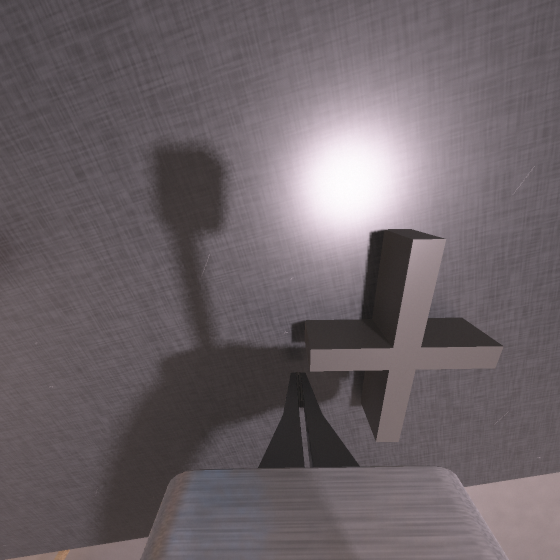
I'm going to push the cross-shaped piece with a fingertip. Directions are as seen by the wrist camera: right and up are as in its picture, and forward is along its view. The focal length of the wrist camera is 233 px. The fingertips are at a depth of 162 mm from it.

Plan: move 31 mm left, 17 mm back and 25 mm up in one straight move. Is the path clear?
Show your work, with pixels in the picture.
Path of the gripper's tip: (298, 375) to (250, 346)
Height above the table: 9 mm to 16 mm
Nothing is in the way.
Answer: Yes.

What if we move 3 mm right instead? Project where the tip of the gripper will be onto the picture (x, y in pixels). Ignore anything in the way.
(301, 375)

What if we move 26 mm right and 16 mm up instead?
(335, 352)

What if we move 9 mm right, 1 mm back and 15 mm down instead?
(311, 397)

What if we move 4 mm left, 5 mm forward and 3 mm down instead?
(291, 376)

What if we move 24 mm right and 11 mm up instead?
(332, 360)
